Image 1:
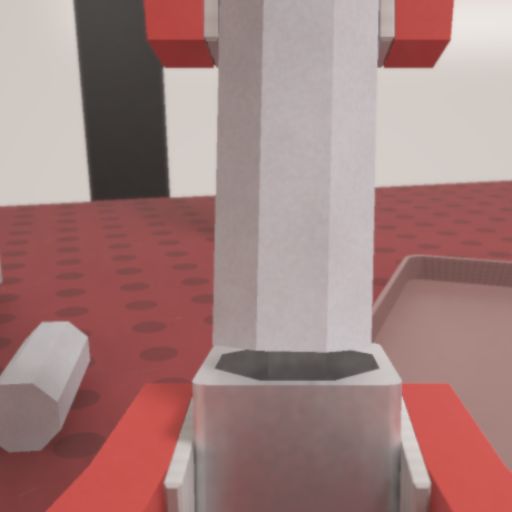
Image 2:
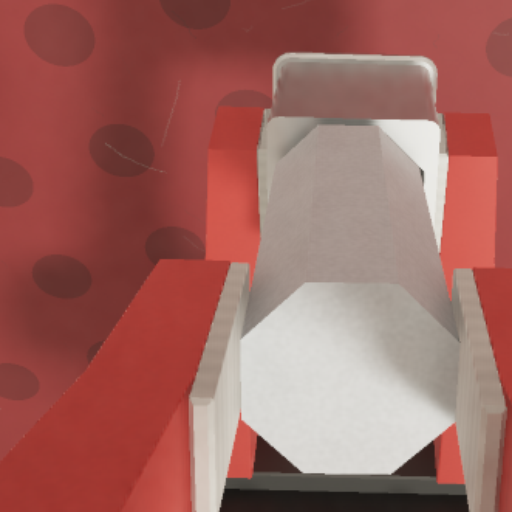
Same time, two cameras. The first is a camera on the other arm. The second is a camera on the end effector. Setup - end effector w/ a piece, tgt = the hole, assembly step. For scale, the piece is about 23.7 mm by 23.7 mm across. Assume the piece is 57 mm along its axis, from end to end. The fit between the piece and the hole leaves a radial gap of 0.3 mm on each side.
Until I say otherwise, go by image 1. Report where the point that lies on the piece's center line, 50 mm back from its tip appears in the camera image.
(298, 23)
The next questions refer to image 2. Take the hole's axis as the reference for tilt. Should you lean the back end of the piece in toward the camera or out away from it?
away
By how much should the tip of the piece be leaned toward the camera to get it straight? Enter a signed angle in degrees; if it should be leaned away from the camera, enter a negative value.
6°
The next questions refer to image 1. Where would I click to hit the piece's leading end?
(292, 343)
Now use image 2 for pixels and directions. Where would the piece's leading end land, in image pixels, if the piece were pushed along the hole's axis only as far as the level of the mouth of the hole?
(347, 187)
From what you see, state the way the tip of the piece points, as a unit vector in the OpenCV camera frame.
[-0.02, -0.30, 0.96]
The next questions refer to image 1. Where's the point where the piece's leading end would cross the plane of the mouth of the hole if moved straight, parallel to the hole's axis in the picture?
(292, 358)
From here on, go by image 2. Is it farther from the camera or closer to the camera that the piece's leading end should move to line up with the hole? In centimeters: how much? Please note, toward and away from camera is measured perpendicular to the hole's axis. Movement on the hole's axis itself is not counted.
farther, 0.2 cm
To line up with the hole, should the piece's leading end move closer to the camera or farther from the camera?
farther
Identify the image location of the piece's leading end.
(346, 193)
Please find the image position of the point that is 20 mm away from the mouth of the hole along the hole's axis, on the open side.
(349, 257)
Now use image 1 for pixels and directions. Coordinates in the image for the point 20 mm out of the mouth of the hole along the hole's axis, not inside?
(297, 231)
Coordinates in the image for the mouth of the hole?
(297, 361)
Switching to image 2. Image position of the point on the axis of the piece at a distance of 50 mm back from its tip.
(349, 348)
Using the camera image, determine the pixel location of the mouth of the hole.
(351, 196)
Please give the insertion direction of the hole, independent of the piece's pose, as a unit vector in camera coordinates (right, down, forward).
[0.01, -0.39, 0.92]
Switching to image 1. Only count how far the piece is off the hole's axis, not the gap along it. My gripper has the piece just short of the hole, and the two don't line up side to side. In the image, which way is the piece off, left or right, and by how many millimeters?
Left, 1 mm
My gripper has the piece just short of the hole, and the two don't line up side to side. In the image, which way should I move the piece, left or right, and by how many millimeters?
Right, 1 mm
